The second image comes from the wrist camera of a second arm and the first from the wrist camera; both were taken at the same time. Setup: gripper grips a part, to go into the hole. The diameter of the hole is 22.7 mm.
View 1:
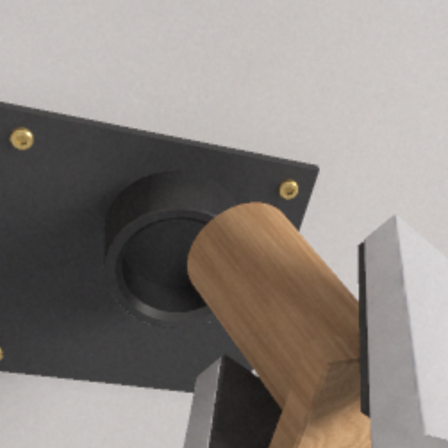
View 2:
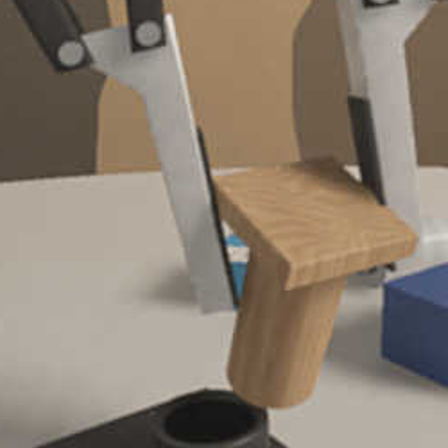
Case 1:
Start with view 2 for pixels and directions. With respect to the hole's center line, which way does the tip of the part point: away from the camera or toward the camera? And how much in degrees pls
away, 18°
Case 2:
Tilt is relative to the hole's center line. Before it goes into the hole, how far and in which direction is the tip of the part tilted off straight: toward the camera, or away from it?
18° away from the camera
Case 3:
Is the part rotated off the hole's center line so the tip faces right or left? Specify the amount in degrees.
left, 10°
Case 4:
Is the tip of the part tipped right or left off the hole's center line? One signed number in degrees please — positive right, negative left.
-10
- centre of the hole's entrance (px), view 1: (179, 271)
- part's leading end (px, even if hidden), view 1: (235, 245)
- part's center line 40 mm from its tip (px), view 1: (342, 381)
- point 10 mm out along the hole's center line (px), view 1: (182, 300)
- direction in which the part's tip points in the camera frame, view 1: [-0.51, -0.63, 0.59]
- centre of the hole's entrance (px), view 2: (208, 416)
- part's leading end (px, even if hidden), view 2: (269, 381)
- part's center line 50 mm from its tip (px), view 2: (312, 210)
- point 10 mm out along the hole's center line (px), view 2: (205, 380)
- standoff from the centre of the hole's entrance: 8.4 mm
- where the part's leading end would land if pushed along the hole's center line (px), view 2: (270, 412)
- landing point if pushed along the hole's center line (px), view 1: (230, 222)
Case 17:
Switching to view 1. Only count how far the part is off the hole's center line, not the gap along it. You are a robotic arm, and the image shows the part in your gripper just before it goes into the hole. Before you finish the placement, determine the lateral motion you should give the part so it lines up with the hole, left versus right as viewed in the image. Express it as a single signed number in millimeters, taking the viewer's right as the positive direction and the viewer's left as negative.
-11.4 mm
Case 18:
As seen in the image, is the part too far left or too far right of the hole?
Too far right
